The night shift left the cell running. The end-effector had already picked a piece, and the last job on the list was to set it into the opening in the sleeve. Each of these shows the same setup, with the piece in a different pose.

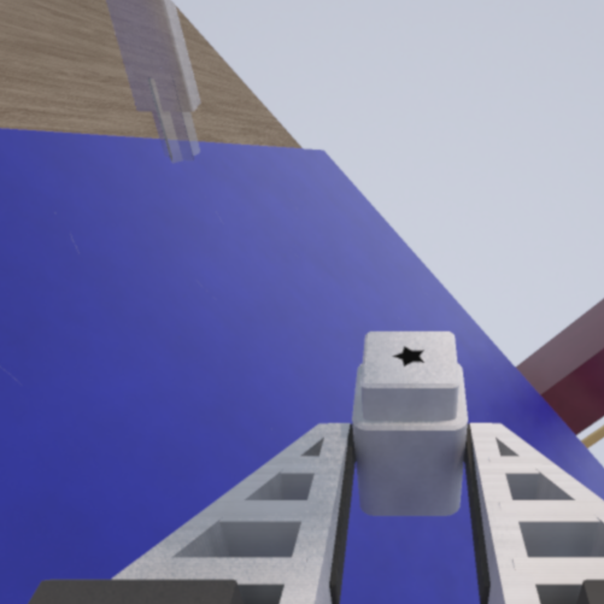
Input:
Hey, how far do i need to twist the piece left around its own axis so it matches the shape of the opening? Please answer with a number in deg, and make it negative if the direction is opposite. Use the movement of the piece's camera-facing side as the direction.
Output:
-1.7

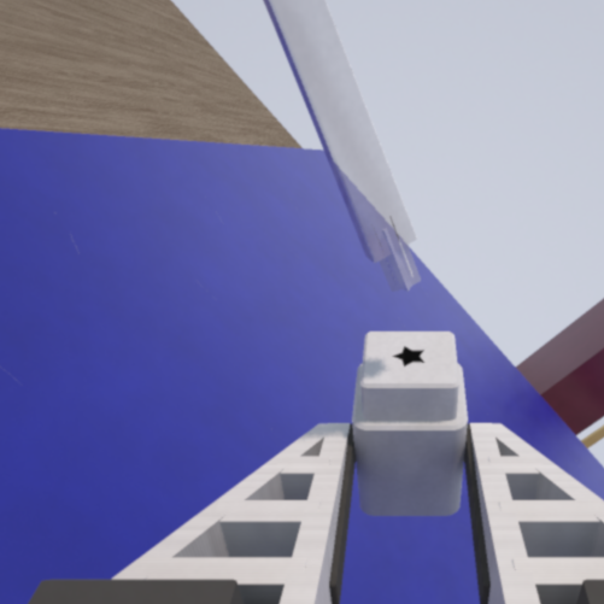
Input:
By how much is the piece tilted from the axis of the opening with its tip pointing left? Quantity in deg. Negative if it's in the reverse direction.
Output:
-18.9
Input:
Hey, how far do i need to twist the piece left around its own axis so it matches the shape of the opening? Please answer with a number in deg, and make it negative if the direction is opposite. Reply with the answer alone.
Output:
+27.2

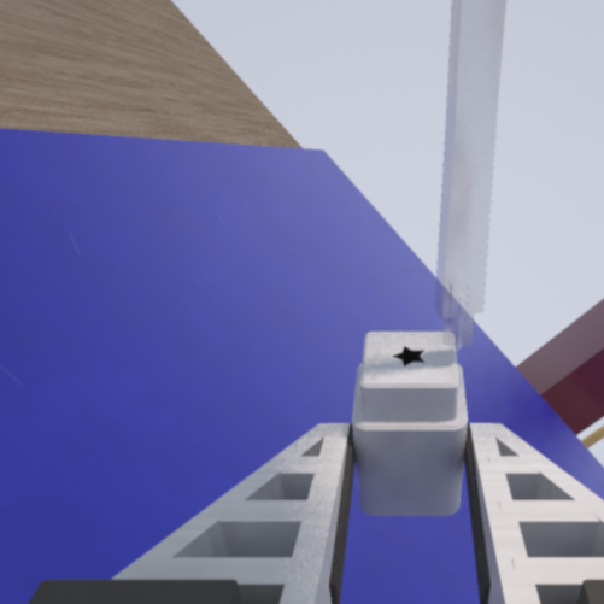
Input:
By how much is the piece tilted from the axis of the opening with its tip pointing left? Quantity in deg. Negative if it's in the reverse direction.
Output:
0.0
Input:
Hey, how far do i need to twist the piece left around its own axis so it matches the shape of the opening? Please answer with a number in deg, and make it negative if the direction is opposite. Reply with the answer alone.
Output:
+16.6
